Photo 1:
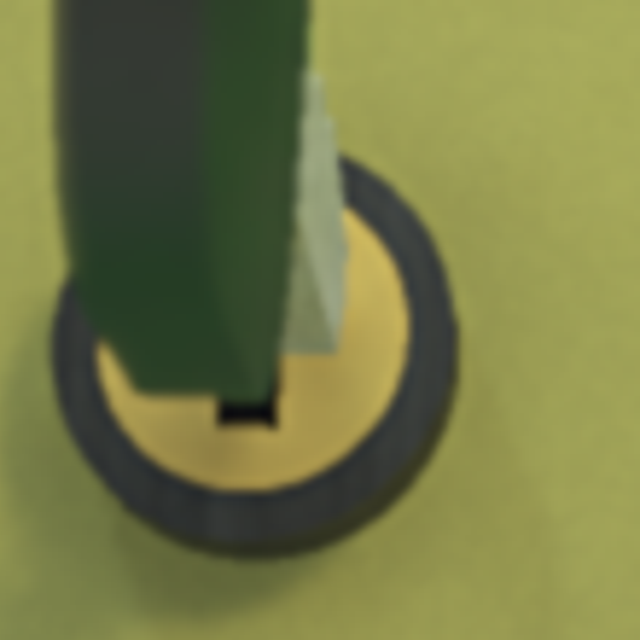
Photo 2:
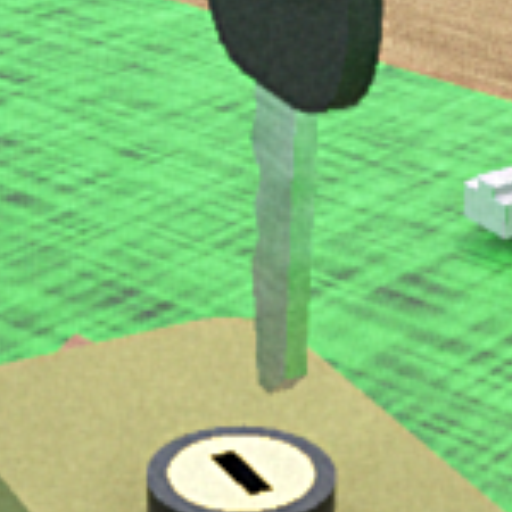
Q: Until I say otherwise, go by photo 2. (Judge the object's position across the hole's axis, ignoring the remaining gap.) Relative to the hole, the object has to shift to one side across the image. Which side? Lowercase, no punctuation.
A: left

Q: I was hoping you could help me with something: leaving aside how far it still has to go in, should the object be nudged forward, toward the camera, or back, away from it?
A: forward

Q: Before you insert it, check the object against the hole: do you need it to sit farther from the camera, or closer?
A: Closer

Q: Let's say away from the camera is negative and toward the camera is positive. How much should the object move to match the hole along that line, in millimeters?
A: +2.3 mm
